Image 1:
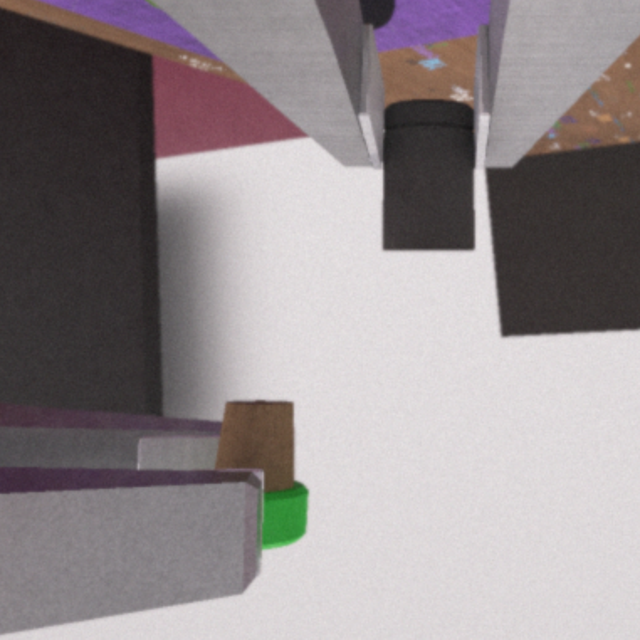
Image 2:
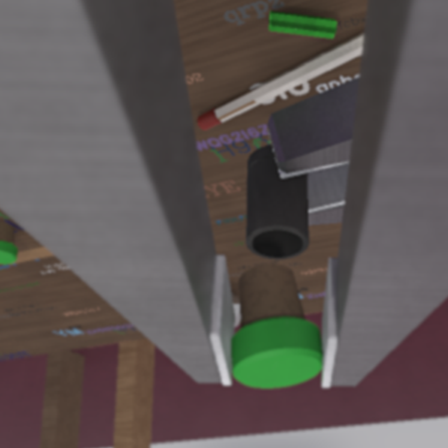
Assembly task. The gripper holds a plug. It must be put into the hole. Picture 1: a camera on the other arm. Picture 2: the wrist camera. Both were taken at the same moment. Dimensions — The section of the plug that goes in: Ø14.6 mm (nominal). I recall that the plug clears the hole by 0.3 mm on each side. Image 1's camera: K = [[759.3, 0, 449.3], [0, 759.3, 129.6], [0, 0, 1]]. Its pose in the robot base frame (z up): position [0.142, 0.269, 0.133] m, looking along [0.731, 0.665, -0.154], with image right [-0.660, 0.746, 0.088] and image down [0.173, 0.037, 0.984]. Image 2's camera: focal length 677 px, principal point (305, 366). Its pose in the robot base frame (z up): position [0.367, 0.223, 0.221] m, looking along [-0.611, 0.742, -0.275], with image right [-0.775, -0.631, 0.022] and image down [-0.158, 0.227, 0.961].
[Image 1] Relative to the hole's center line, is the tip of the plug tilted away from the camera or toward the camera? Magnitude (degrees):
Away, 7 degrees
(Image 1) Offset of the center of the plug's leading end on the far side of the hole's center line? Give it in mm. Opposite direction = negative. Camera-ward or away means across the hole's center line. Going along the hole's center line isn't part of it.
4
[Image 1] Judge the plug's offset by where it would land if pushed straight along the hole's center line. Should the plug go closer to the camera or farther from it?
Closer
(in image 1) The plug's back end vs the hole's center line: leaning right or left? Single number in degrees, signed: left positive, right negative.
2
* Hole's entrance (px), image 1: (428, 251)
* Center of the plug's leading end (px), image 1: (260, 402)
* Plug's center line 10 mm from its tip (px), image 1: (255, 458)
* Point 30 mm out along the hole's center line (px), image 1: (427, 410)
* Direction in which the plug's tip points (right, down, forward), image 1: [0.01, -0.96, 0.28]
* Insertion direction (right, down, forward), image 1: [0.00, -0.99, 0.15]
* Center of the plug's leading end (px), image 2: (266, 278)
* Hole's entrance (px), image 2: (277, 244)
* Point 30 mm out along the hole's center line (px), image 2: (278, 339)
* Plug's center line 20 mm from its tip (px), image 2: (277, 357)
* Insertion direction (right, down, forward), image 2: [-0.02, -0.93, 0.36]
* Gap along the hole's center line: 28 mm
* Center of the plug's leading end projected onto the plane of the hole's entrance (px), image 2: (266, 175)
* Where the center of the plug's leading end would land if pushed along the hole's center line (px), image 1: (265, 251)
